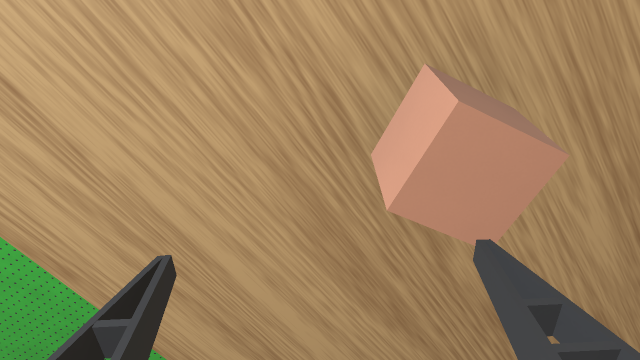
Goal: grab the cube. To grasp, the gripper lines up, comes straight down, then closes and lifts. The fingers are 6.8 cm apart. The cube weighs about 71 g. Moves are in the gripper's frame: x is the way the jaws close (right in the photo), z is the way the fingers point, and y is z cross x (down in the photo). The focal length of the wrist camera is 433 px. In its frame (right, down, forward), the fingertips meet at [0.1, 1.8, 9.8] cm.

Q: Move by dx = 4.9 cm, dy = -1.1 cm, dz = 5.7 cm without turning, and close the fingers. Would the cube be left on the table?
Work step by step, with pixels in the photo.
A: Open fingertips: [362, 117] and [569, 107]
Their height above the table: 3.2 cm
Way in: clear.
The fingers overlap it by 1.1 cm from their tips.
They meet a corner or a slope.
That's too steep for friction to hold.
Answer: Yes.

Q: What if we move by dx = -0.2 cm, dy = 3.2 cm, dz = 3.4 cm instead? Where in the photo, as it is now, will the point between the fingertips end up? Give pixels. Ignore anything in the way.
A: [319, 267]

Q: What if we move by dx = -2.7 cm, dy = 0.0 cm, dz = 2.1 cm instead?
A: [219, 211]

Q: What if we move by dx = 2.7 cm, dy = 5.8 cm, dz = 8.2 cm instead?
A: [382, 237]
